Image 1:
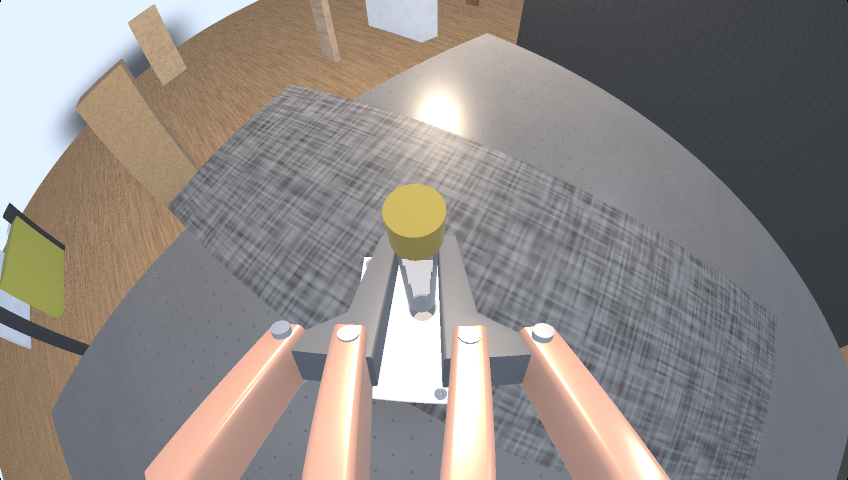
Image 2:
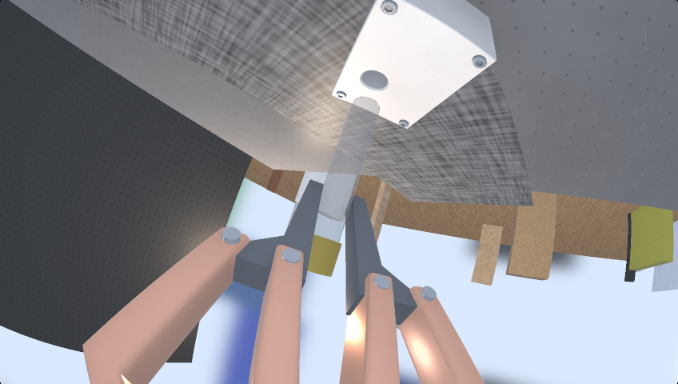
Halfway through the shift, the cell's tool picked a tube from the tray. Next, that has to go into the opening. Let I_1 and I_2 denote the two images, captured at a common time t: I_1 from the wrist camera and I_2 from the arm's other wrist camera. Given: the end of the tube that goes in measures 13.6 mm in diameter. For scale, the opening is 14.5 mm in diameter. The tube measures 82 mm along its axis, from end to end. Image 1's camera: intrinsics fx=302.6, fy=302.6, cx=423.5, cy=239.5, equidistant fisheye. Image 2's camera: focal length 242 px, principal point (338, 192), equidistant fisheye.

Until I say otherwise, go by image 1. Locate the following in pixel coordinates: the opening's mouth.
(422, 307)
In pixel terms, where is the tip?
(421, 299)
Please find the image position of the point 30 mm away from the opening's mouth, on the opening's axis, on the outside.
(420, 291)
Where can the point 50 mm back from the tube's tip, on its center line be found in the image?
(418, 259)
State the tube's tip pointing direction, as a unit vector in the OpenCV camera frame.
[0.01, 0.46, 0.89]
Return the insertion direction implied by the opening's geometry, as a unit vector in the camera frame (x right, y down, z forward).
[0.02, 0.46, 0.89]
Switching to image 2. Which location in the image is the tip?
(366, 104)
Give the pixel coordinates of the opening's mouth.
(374, 80)
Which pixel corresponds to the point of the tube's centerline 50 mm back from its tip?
(336, 198)
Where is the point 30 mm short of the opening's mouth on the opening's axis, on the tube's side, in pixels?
(359, 126)
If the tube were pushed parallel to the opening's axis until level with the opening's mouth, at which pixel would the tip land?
(374, 80)
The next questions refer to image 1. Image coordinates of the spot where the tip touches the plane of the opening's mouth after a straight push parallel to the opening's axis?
(422, 308)
